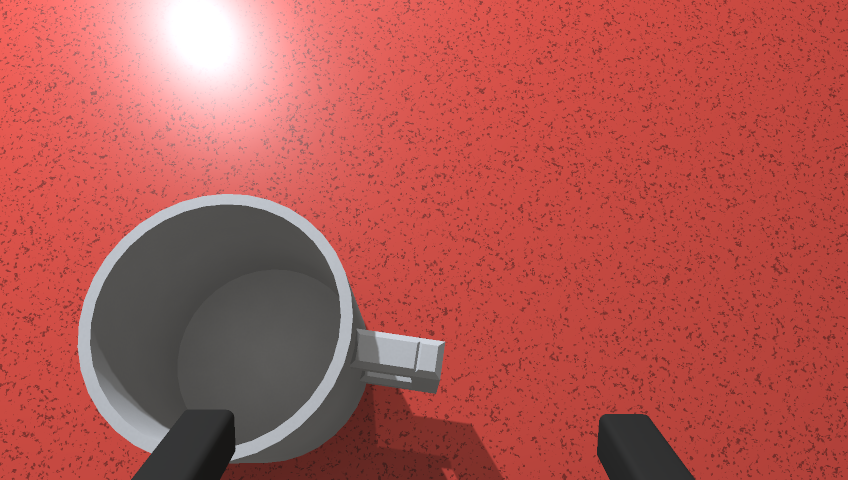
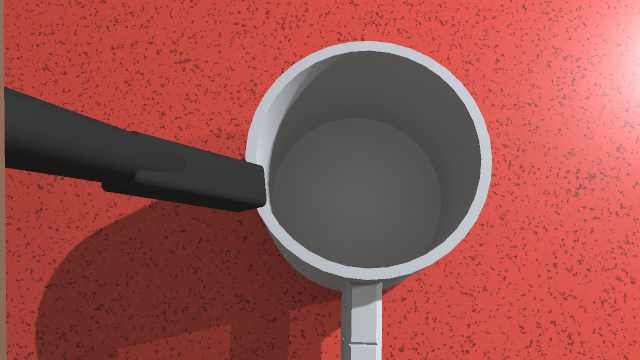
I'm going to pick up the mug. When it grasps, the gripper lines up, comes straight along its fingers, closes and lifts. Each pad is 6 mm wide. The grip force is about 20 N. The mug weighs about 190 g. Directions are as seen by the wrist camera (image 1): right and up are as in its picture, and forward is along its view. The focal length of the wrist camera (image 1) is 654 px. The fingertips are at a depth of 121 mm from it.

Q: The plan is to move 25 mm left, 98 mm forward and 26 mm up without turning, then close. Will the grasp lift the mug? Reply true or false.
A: true
